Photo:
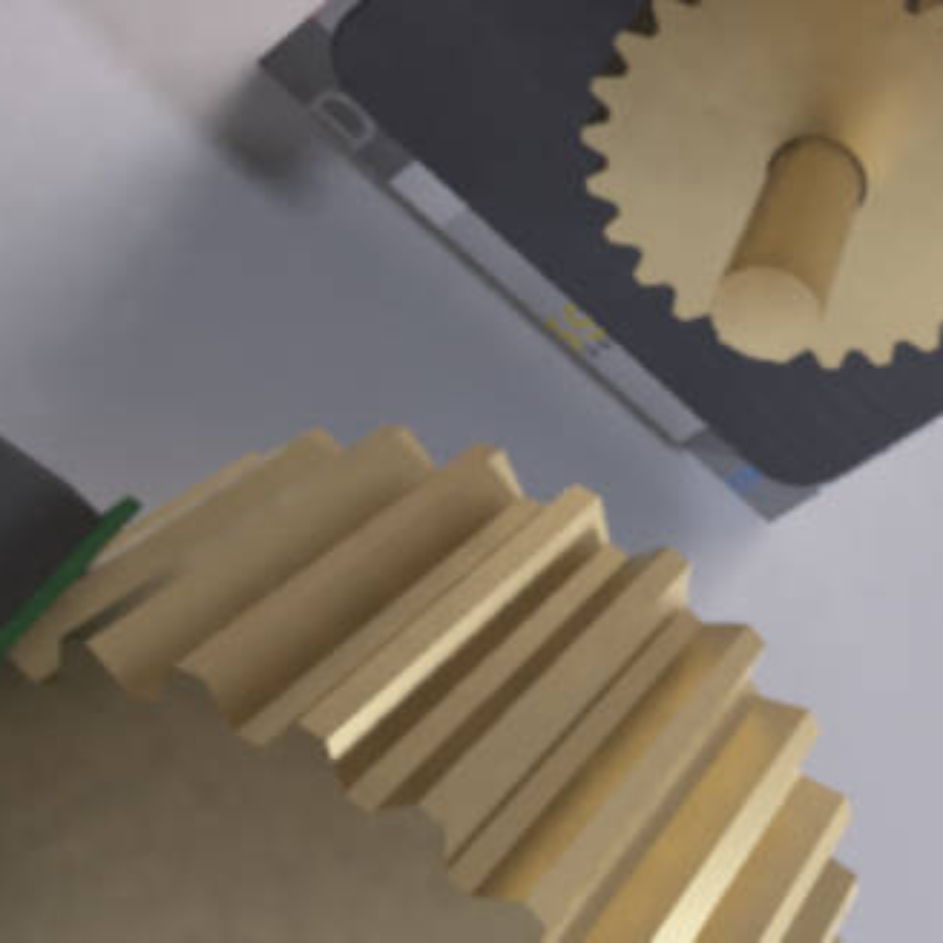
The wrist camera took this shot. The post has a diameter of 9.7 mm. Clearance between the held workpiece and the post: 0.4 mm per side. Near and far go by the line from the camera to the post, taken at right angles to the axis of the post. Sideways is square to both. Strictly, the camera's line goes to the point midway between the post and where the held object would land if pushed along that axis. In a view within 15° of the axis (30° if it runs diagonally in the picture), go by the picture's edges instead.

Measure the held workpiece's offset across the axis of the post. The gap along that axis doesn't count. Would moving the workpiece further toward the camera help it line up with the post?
Yes
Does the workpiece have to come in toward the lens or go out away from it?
in
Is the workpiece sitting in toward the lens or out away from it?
out
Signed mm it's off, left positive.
5 mm
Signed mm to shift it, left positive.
-5 mm
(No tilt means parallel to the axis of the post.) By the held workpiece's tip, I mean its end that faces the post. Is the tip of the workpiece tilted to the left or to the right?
The tip is tilted to the right.
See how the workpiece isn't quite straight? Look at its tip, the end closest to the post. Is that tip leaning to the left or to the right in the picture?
Right
